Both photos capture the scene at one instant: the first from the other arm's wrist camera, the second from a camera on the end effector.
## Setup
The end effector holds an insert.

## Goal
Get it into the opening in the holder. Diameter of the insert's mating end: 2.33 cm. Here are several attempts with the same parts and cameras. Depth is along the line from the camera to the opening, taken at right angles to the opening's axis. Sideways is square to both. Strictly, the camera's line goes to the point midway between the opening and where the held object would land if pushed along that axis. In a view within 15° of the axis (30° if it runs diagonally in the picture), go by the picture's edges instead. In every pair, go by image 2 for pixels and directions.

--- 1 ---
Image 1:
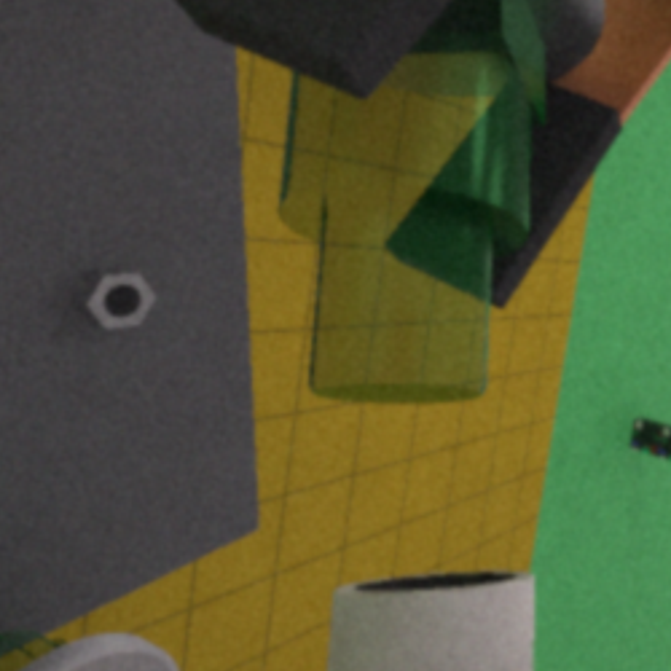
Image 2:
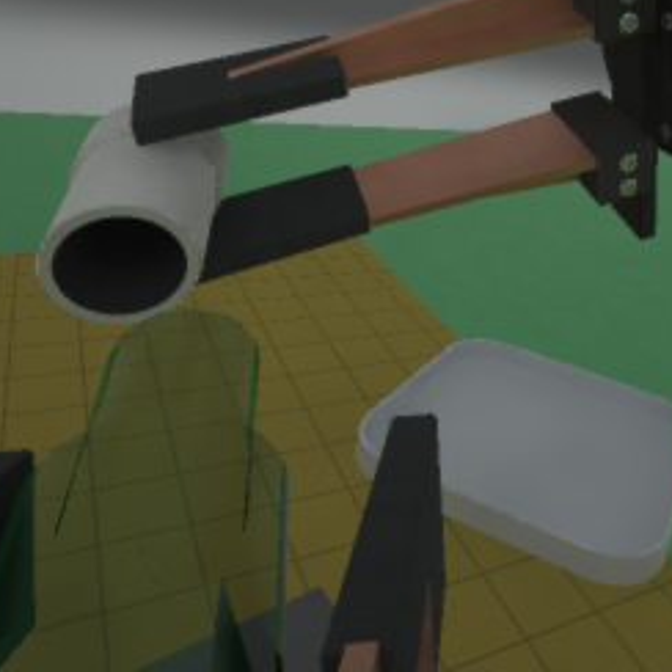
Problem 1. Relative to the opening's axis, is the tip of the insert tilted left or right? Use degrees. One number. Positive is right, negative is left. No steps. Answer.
0

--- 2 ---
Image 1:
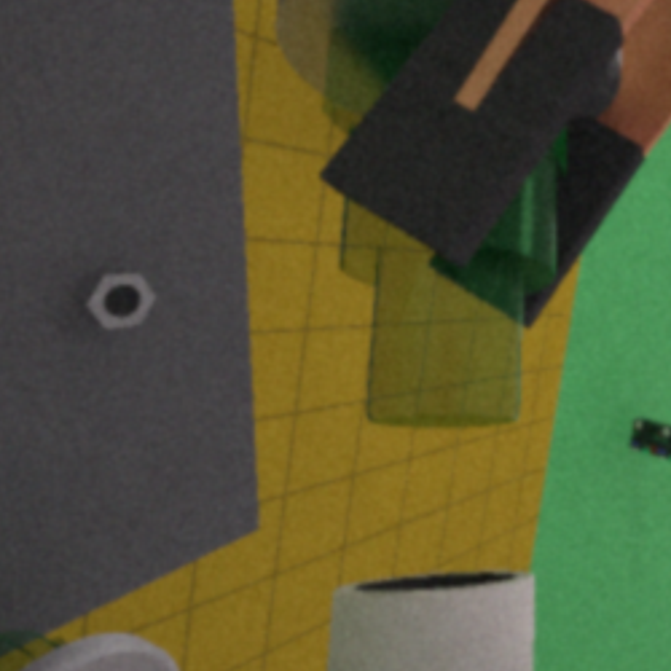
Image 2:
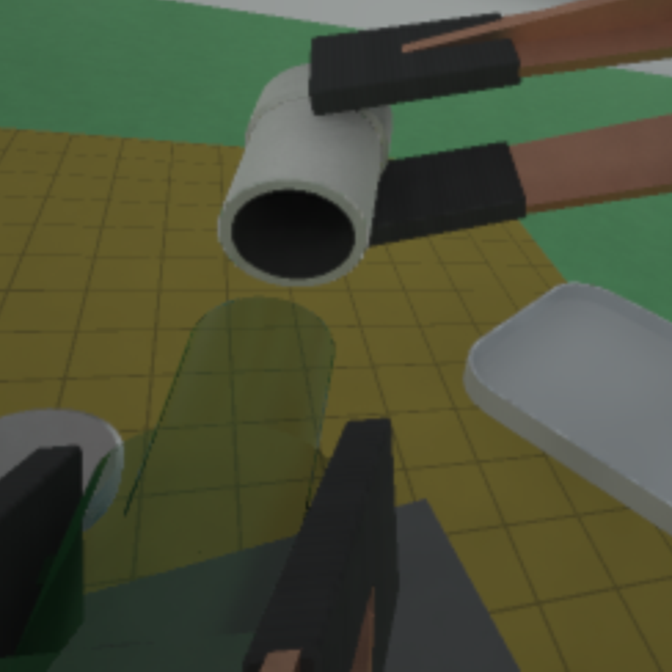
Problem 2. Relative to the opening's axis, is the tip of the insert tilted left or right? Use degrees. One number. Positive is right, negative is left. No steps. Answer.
0

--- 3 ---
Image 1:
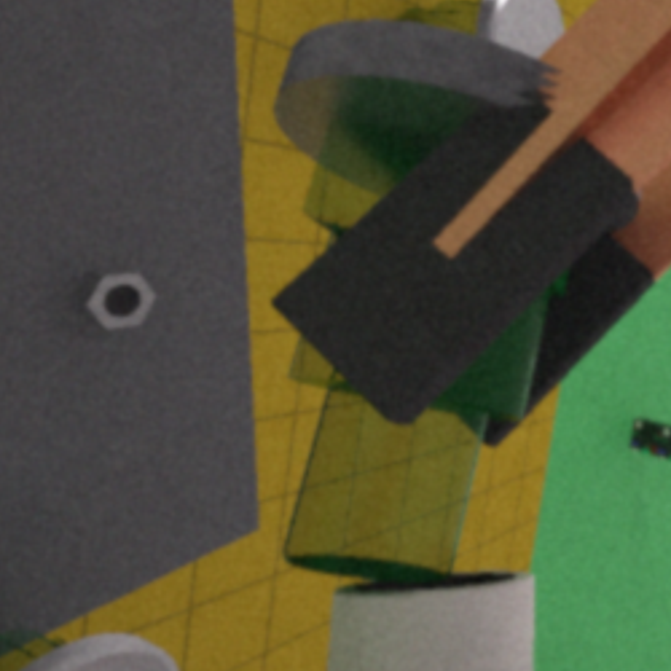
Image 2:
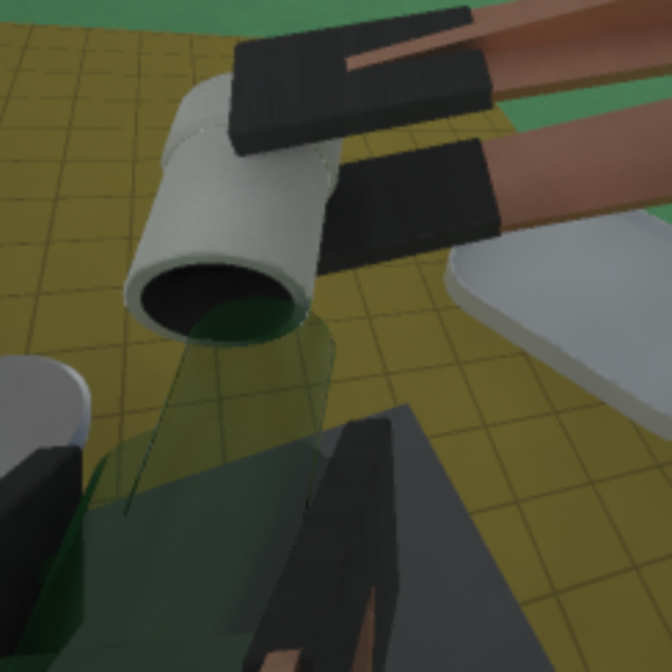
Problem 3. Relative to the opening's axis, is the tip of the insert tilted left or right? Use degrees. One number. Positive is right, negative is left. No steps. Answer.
4
